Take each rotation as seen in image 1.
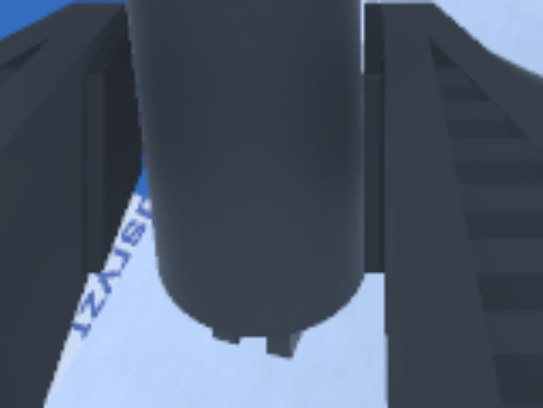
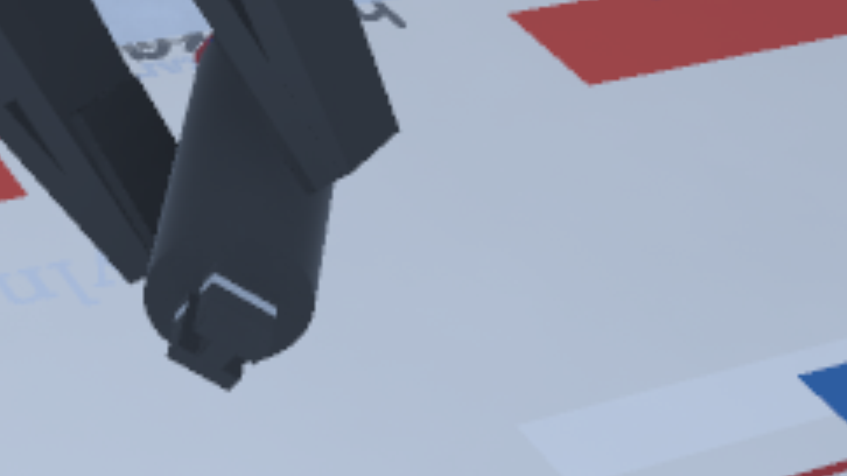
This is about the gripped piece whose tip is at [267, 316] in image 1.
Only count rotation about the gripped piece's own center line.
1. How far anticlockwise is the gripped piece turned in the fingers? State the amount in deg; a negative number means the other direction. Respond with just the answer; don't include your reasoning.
-18
